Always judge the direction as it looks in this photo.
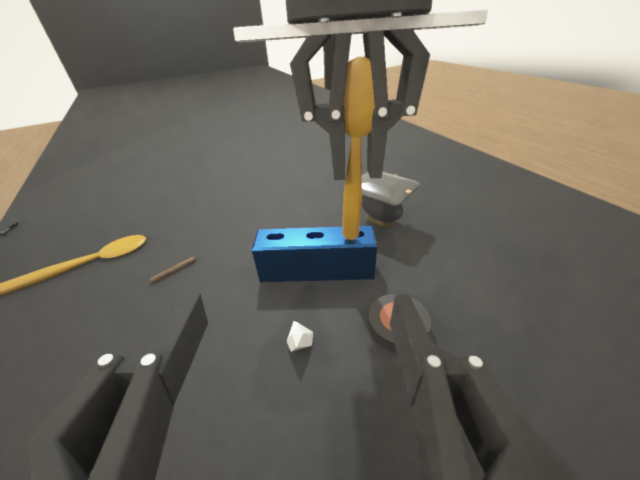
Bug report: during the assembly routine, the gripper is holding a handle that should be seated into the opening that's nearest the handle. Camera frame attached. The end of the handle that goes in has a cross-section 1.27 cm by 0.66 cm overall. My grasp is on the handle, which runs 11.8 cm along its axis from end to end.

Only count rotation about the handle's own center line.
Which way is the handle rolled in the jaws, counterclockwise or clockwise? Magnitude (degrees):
Clockwise, 12°
